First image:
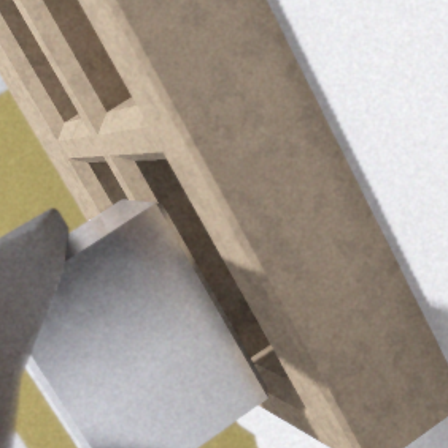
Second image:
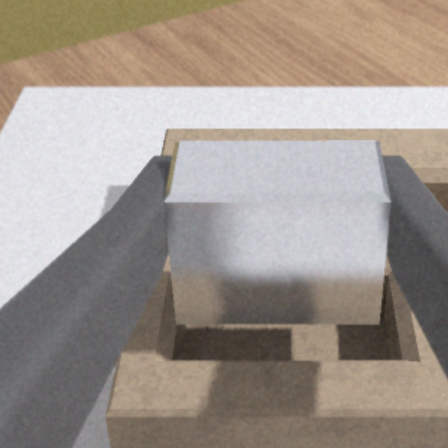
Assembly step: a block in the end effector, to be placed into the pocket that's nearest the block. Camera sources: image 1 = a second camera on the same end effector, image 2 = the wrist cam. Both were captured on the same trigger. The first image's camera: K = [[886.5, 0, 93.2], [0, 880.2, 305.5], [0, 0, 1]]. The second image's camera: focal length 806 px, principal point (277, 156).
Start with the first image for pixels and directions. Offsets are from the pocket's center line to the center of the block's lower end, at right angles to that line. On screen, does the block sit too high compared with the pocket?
No

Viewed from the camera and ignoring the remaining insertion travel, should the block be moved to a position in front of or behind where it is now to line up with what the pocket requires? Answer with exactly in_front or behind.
in_front

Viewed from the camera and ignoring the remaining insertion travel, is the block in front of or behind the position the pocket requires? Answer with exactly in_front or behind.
behind
